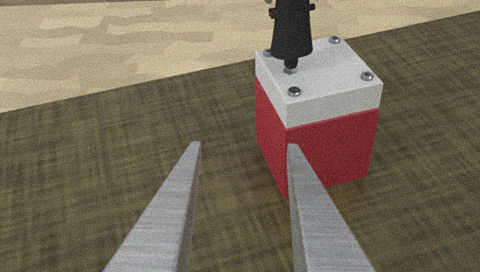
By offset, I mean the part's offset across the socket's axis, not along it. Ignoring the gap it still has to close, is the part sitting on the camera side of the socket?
Yes

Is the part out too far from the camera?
No
